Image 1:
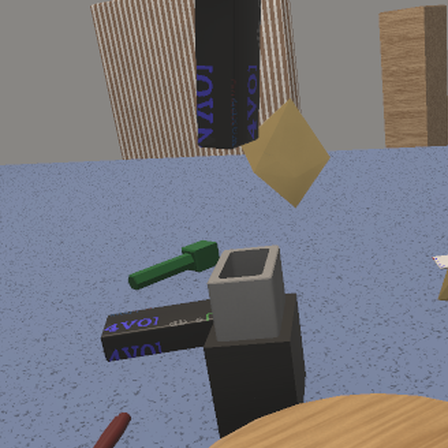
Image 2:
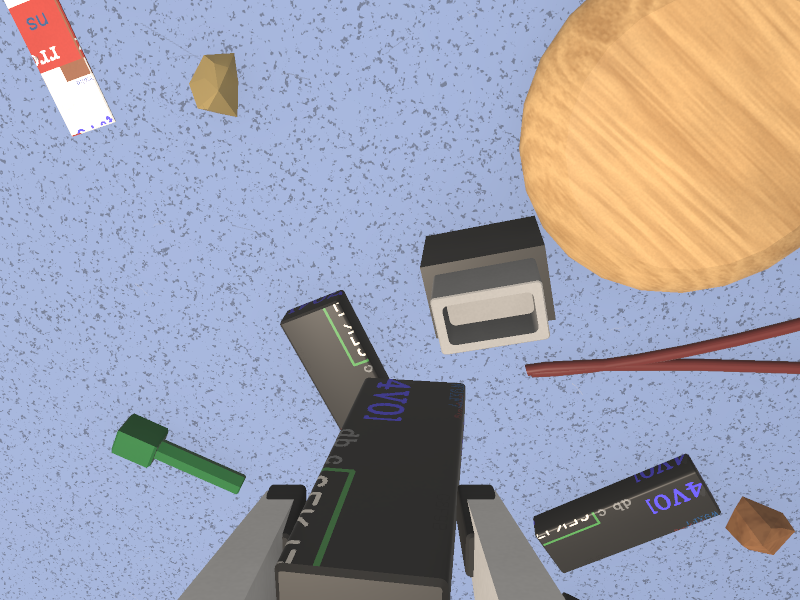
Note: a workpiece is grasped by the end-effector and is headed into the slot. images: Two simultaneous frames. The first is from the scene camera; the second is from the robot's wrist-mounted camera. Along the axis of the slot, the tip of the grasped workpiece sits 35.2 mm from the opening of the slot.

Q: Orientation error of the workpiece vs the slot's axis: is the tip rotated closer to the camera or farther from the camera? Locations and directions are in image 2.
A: farther
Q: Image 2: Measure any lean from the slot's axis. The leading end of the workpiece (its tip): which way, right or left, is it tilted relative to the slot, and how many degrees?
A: Right, 2°
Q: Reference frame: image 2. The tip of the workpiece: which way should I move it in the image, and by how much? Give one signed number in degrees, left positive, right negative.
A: 2°
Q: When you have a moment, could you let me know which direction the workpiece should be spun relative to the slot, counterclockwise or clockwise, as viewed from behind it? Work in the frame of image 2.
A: Counterclockwise
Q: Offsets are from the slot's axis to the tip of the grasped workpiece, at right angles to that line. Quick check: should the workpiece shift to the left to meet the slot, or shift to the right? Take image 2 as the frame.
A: It should shift to the right.
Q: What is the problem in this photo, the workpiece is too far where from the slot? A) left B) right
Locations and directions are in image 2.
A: A
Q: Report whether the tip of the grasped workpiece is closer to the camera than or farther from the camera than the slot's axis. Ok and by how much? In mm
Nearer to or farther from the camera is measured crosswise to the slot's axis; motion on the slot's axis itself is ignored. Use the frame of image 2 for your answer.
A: 7.9 mm farther
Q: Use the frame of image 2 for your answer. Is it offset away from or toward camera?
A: Away
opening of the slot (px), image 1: (245, 262)
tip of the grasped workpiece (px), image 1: (229, 143)
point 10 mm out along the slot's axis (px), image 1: (240, 232)
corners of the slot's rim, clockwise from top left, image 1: (230, 251), (270, 247), (262, 275), (217, 279)
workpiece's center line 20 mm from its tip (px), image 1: (229, 79)
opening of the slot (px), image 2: (490, 319)
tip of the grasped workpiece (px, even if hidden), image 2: (414, 401)
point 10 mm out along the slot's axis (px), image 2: (491, 334)
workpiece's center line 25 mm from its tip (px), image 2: (402, 447)
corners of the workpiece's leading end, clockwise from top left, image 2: (367, 379), (462, 384), (461, 422), (368, 416)
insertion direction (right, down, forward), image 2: [0.10, -0.41, 0.91]
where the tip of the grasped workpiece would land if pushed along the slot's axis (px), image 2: (422, 339)
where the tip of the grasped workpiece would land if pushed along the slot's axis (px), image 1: (244, 244)
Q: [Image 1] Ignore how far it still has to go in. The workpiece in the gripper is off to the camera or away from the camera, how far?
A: Away from the camera, 22.2 mm.
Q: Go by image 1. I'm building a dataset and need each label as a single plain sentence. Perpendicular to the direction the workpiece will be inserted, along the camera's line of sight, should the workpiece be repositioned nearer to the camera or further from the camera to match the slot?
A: It should be repositioned nearer to the camera.
